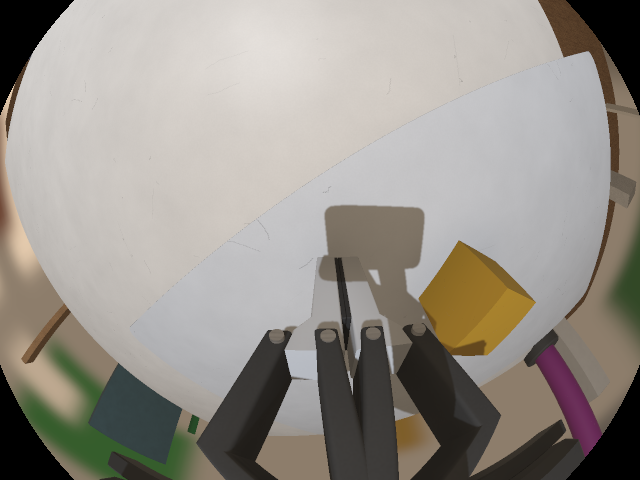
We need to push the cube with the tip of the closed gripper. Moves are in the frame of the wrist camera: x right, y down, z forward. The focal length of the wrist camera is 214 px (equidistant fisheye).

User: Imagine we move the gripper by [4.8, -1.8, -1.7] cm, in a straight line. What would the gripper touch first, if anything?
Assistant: Nothing

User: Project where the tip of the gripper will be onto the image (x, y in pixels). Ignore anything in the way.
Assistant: [438, 237]

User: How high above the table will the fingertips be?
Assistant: 2.0 cm

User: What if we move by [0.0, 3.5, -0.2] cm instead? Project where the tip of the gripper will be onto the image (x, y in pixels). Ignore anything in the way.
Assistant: [336, 338]
